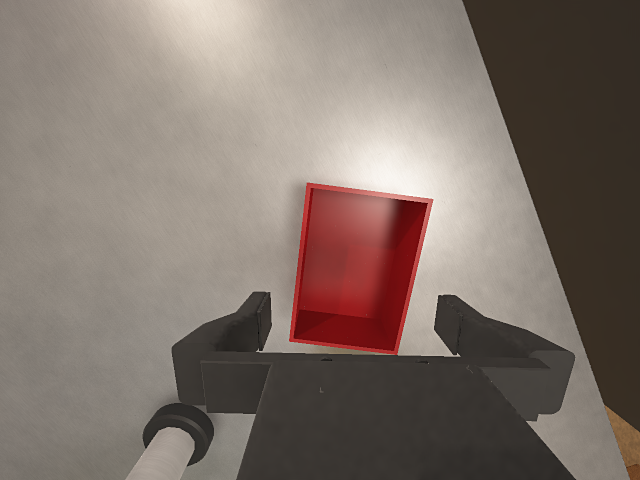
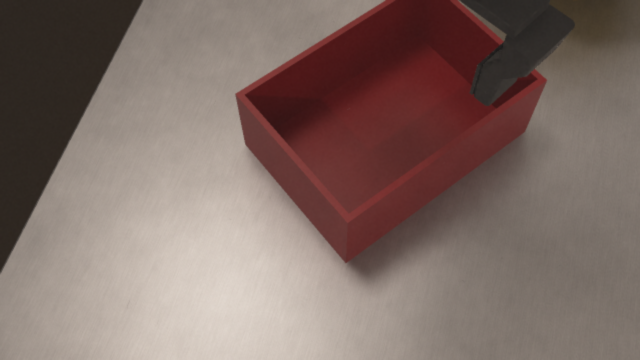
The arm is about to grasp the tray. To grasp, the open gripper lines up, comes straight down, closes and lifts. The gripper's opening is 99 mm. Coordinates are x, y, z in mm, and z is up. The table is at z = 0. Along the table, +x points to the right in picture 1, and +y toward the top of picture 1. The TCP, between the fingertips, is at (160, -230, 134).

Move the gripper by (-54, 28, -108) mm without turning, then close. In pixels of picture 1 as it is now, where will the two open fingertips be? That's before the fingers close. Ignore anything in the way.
(241, 231) and (337, 232)

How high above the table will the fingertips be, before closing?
27 mm

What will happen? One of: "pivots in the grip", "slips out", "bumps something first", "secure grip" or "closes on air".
secure grip
